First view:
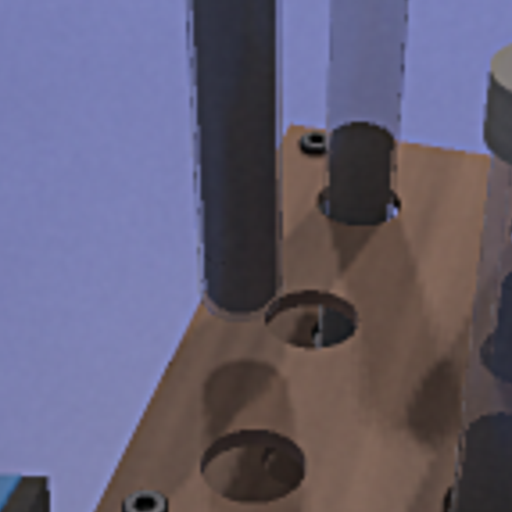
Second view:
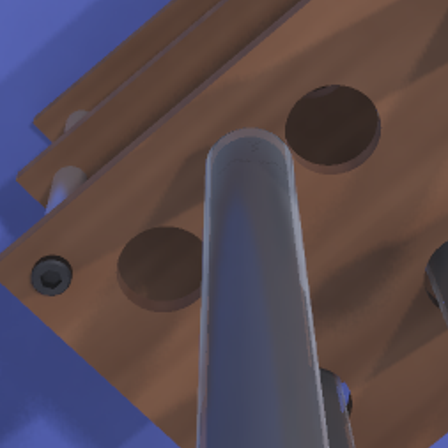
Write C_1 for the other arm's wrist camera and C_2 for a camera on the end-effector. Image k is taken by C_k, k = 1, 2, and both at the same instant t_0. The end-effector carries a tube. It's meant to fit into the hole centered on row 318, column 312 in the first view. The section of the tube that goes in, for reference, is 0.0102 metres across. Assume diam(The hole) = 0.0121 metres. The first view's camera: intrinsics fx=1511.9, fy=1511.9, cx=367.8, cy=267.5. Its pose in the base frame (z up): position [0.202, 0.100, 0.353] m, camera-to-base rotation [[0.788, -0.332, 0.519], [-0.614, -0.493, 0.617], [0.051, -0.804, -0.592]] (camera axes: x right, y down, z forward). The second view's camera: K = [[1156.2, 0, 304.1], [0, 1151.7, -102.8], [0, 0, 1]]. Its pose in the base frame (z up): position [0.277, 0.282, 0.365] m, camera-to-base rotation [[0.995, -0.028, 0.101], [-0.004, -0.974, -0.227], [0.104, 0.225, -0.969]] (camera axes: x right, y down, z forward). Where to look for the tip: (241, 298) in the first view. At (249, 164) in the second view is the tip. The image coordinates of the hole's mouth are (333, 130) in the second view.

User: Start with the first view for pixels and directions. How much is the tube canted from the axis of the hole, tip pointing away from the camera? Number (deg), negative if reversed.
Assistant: 2

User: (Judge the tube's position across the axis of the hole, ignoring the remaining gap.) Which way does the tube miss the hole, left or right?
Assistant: left

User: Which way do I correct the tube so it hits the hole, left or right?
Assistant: right

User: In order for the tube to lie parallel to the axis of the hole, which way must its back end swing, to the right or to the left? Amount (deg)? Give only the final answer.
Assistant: 1° right

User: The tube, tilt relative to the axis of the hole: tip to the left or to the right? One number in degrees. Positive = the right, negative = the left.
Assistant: 1

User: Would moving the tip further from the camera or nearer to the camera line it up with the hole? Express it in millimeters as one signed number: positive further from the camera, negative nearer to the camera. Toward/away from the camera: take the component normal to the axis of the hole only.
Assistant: 6.4

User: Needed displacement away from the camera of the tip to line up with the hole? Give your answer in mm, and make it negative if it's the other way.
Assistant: 6.4
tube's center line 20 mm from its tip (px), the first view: (238, 161)
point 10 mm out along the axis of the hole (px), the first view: (314, 255)
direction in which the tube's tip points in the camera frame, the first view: [-0.03, 0.78, 0.62]
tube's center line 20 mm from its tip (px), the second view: (253, 257)
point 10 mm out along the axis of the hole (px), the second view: (344, 166)
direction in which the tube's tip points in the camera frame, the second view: [-0.07, -0.24, 0.97]
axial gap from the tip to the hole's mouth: 8.1 mm
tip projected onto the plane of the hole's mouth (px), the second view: (245, 134)
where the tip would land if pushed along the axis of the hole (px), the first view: (241, 349)
